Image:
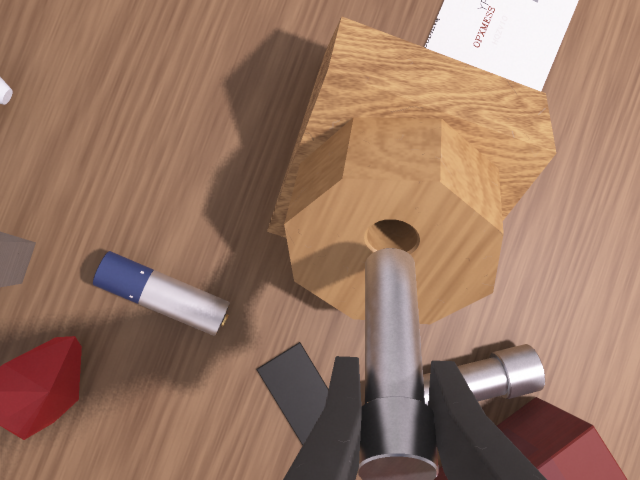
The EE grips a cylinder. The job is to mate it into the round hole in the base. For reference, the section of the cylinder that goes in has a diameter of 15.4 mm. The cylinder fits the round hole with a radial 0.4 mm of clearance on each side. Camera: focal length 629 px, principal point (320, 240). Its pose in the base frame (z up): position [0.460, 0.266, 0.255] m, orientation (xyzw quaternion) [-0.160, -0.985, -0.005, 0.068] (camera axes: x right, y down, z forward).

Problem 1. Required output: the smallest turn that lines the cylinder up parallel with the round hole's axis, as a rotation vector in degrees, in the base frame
[1, 4, -4]
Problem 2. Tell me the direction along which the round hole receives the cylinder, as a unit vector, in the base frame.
[-0.45, -0.61, -0.65]
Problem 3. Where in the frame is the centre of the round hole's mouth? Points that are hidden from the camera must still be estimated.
(391, 239)
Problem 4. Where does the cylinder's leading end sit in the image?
(389, 261)
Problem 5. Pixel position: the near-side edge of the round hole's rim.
(393, 221)
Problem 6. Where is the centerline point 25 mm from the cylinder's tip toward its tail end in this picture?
(392, 327)
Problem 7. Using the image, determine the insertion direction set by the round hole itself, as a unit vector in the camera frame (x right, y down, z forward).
[0.14, -0.72, 0.68]
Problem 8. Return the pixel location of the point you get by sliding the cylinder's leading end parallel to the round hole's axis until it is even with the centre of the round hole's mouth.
(391, 239)
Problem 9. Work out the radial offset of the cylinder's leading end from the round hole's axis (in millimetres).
0.0
